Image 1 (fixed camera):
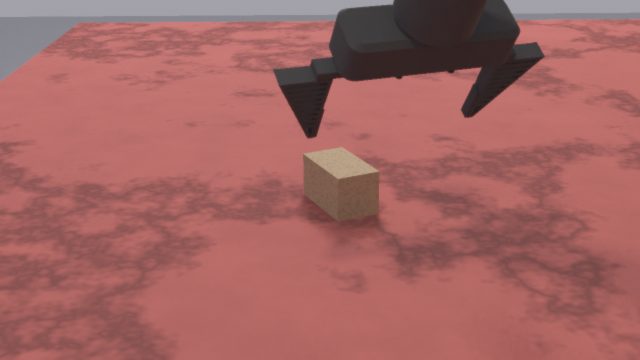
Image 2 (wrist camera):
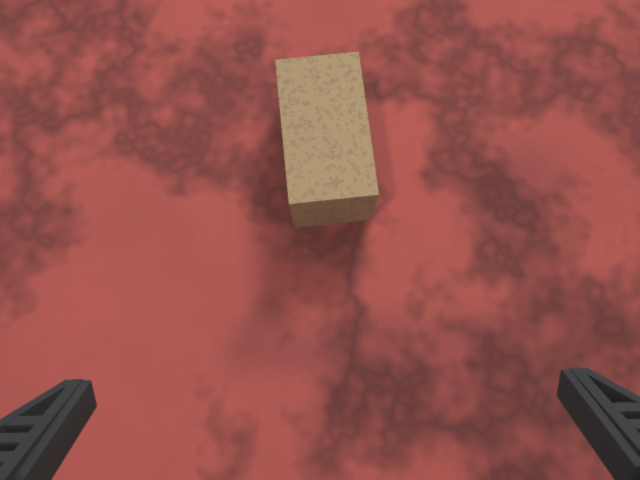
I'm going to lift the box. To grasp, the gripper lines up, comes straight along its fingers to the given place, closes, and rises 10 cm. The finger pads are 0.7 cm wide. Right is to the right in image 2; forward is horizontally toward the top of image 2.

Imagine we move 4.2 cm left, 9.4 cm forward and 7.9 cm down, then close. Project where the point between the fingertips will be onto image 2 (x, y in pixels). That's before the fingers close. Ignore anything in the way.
(226, 148)

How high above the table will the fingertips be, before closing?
1.4 cm

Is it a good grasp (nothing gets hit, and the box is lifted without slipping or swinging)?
No
